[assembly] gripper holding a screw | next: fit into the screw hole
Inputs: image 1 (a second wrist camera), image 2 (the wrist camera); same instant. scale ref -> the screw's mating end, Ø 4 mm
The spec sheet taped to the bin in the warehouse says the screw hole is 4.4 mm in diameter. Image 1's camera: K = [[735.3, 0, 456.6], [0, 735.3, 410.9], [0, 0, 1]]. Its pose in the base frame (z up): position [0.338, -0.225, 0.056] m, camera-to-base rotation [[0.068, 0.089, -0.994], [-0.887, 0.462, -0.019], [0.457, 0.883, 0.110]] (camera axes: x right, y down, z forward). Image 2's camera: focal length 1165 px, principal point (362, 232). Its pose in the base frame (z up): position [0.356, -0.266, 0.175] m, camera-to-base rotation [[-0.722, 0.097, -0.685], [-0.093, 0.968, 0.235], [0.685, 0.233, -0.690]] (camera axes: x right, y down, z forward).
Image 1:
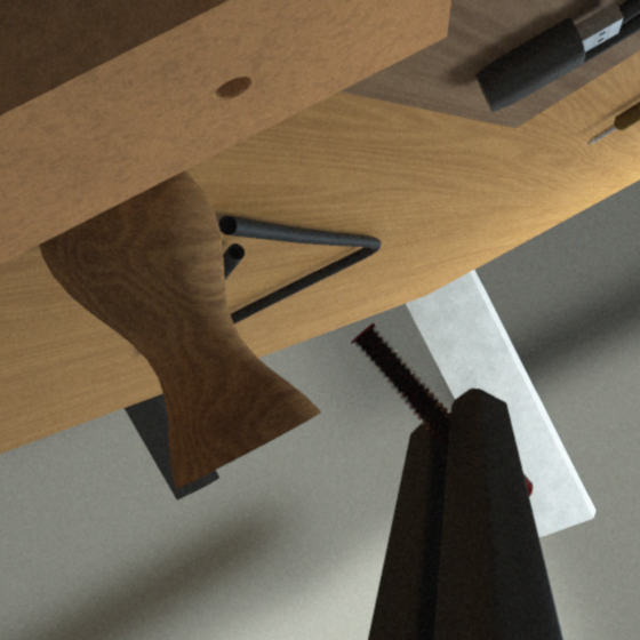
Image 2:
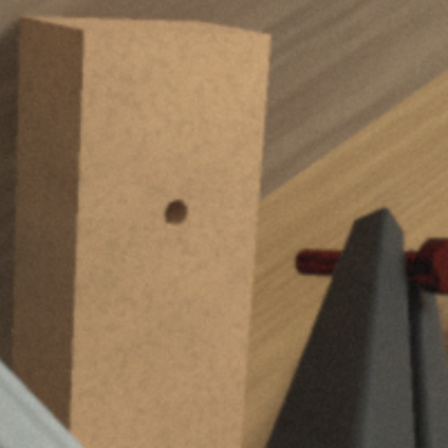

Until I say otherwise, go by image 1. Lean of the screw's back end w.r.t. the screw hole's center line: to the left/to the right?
Right
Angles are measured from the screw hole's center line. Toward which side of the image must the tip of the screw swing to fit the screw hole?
Right
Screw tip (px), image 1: (361, 332)
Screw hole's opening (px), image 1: (233, 88)
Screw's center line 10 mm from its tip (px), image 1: (414, 392)
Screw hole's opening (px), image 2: (176, 213)
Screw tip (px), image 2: (303, 262)
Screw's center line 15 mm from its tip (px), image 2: (376, 264)
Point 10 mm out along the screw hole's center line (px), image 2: (212, 227)
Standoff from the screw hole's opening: 32.5 mm
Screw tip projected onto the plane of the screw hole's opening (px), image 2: (176, 213)
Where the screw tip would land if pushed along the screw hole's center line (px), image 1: (233, 88)
